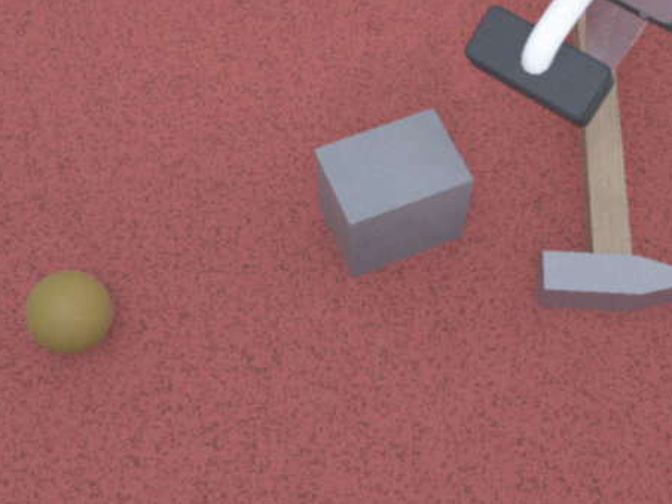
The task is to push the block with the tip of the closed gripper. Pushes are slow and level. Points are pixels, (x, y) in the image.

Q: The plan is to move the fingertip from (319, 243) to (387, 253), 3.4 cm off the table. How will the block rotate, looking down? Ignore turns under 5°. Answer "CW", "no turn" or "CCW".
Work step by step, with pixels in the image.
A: In the image, it goes mostly right.
The center of mass is at (391, 195).
The push's line passes below the center of mass.
Pushing right, below the center of mass, turns it counterclockwise.
Answer: CCW
